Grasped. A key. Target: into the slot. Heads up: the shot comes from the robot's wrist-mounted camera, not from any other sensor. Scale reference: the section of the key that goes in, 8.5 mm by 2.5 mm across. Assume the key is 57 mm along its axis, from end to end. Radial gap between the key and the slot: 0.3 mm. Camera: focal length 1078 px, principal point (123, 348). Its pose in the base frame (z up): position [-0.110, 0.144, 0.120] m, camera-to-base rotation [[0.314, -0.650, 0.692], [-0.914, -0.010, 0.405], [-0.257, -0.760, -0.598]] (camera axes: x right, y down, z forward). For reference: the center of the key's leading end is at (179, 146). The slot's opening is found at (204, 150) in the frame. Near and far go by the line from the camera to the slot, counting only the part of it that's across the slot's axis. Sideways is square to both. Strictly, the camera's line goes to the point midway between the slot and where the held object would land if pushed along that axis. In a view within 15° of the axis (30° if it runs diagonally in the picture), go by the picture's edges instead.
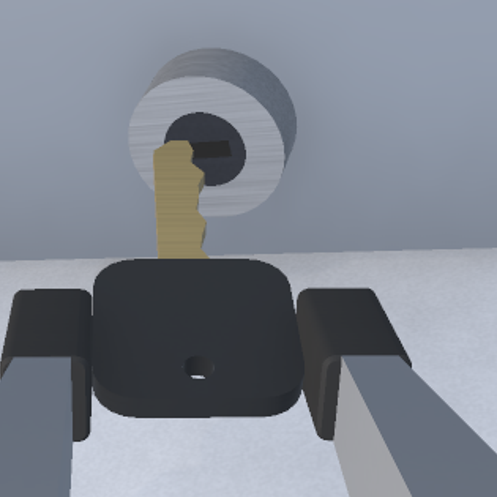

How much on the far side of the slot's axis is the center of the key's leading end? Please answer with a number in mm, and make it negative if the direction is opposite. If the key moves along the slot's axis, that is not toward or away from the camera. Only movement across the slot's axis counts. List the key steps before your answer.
Tip at (179, 146), slot at (204, 150)
Gap along the axis ≈ 10.5 mm
Pushed straight in, it lands at (196, 114)
Its miss has a component of 28.0 px to the near side
Scale that way ≈ 4.98 px/mm
Offset = 28.0 / 4.98 = 5.6 mm
So: -5.6

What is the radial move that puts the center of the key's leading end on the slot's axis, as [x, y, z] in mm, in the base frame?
[0.0, 0.1, -6.9]

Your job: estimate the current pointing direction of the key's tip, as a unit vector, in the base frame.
[0.95, 0.31, 0.10]

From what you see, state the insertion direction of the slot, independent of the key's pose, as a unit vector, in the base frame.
[1.00, 0.00, 0.00]

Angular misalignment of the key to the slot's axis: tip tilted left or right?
Left

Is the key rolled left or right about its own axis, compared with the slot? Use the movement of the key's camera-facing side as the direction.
Right

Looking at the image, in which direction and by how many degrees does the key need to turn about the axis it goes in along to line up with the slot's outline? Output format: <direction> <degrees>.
counterclockwise 16

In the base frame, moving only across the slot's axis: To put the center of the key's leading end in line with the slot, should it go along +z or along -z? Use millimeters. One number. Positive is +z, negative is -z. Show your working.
Move right ≈ 4.0 mm, along [0.00, -0.81, -0.59]
Move to the far side ≈ 5.6 mm, along [0.00, 0.59, -0.81]
z: 4.0 × -0.59 + 5.6 × -0.81 = -6.9 mm
So: -6.9

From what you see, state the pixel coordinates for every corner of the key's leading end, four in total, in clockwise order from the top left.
(171, 140), (187, 140), (186, 153), (171, 153)

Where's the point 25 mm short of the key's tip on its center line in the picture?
(187, 243)

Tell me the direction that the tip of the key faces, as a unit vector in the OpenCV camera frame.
[-0.01, -0.69, 0.72]

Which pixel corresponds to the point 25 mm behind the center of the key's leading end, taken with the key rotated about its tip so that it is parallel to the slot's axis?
(131, 236)

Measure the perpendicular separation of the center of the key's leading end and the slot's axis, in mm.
6.9 mm
